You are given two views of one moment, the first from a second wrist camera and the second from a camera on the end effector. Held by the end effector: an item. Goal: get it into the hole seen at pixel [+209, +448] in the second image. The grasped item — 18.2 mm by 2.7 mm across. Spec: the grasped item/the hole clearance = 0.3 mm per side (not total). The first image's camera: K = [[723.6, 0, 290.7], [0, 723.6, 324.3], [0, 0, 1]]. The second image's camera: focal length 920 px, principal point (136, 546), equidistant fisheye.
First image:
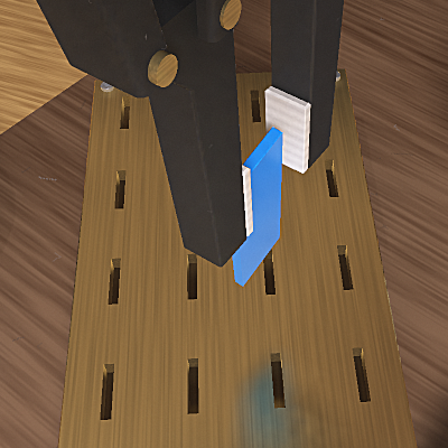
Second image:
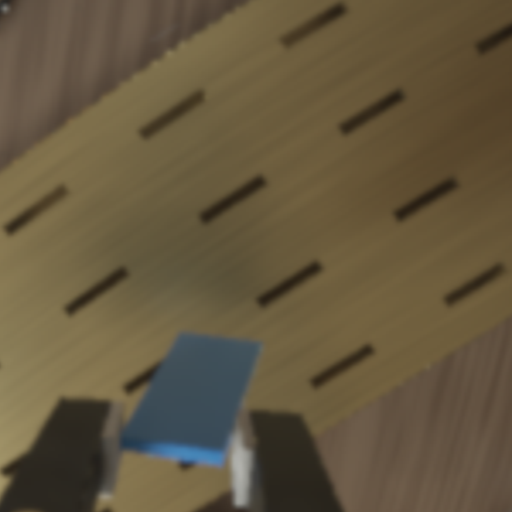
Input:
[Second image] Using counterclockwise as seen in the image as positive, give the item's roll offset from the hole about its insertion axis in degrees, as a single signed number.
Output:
-38

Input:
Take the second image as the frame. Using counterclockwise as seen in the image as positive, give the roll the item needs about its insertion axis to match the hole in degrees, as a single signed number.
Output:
38

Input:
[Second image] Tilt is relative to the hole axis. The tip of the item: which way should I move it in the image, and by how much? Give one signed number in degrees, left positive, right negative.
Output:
12°

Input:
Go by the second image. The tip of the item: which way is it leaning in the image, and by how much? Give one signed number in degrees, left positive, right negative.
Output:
-12°

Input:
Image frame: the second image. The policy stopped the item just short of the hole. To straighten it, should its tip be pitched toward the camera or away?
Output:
Its tip should be pitched away from the camera.

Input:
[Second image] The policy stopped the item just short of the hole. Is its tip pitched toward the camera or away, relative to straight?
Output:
Its tip is pitched toward the camera.

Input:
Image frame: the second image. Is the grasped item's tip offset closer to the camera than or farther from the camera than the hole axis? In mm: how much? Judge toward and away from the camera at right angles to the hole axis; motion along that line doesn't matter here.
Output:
closer, 36 mm
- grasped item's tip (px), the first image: (257, 259)
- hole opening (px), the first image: (361, 374)
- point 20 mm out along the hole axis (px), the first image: (367, 339)
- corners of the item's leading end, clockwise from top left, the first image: (271, 232), (279, 237), (243, 286), (235, 281)
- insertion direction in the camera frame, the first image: [-0.01, 0.55, 0.84]
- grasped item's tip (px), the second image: (220, 342)
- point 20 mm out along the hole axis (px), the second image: (211, 477)
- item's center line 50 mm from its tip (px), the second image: (172, 446)
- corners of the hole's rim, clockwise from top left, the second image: (176, 462), (236, 425), (242, 435), (183, 472)
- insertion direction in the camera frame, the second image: [0.05, -0.44, 0.90]
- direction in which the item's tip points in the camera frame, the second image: [0.24, -0.55, 0.80]
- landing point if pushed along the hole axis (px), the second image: (216, 313)
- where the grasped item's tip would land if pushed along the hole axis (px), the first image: (260, 321)
